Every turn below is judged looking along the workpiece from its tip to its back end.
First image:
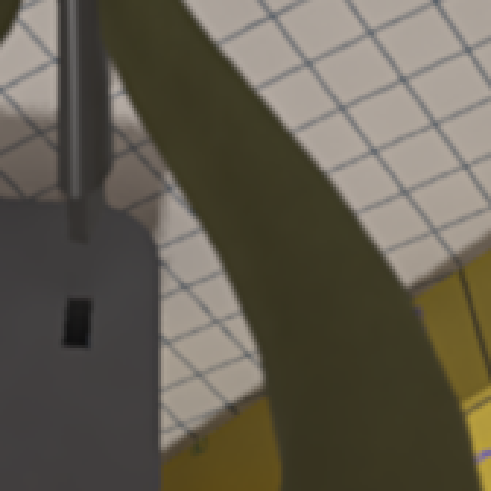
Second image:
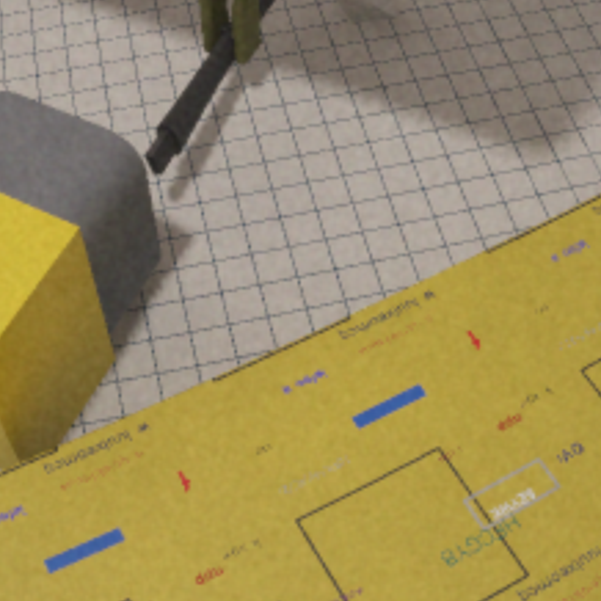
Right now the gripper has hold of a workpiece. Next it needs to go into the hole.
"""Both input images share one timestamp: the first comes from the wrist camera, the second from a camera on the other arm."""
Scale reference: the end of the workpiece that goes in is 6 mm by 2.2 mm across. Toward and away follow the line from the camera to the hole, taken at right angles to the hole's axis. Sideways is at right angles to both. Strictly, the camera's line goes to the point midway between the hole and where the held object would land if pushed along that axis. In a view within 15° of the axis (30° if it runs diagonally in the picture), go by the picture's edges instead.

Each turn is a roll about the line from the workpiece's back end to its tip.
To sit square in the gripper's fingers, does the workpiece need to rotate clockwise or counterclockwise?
clockwise
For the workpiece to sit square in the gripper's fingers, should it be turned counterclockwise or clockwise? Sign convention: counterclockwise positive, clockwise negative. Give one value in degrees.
-18
